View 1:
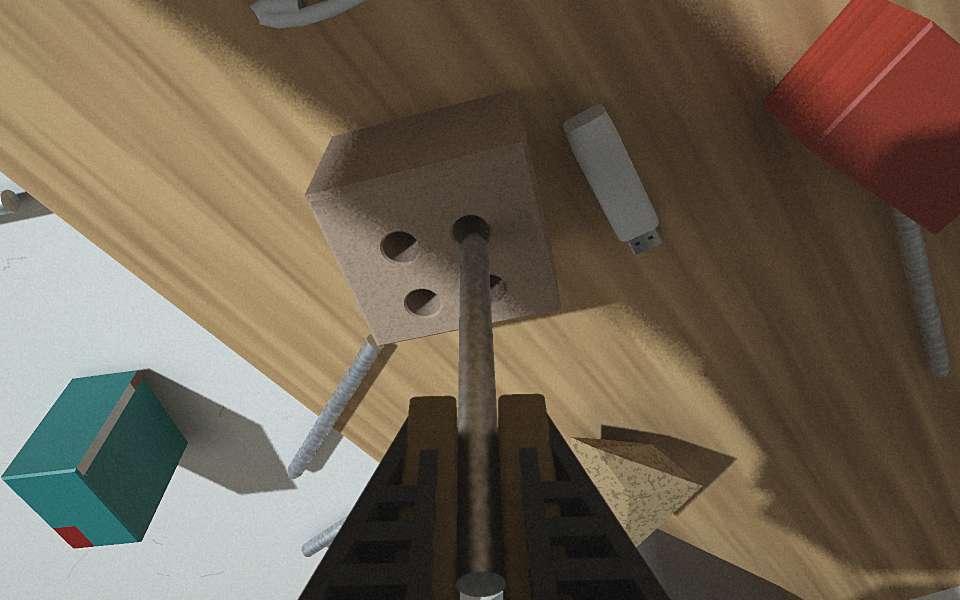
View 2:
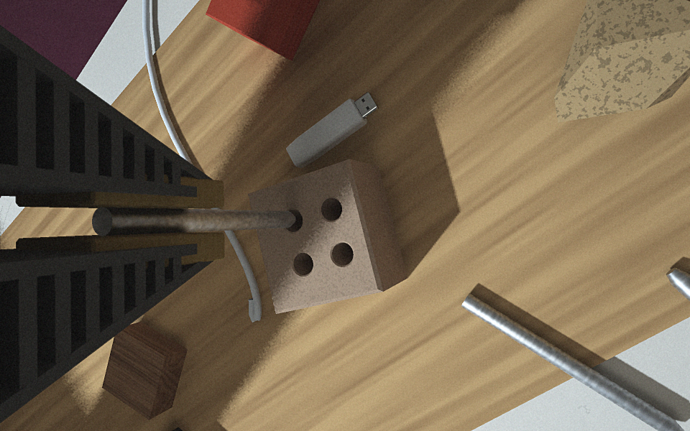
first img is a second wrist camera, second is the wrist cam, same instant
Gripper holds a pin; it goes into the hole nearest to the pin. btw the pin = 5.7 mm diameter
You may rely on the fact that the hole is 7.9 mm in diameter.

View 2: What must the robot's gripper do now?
It's lined up and straight, so push it straight in.
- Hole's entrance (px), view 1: (471, 232)
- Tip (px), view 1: (473, 239)
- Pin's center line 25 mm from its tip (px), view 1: (475, 314)
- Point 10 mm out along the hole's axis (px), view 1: (470, 259)
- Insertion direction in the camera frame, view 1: [0.00, -0.61, 0.79]
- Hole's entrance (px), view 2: (292, 220)
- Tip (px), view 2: (291, 219)
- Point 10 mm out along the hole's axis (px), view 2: (277, 221)
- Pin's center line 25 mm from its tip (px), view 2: (249, 219)
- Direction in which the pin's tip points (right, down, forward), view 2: [0.40, 0.00, 0.92]
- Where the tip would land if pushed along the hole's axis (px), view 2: (293, 219)
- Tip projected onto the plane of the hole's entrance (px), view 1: (473, 235)

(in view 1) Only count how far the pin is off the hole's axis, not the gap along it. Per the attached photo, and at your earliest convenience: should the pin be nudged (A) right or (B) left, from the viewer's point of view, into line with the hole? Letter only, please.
B

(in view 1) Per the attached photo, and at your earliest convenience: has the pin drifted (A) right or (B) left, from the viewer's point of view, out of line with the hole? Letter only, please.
A

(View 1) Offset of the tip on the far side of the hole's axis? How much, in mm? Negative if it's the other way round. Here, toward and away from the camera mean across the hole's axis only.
0.7

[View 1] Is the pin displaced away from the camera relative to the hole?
Yes
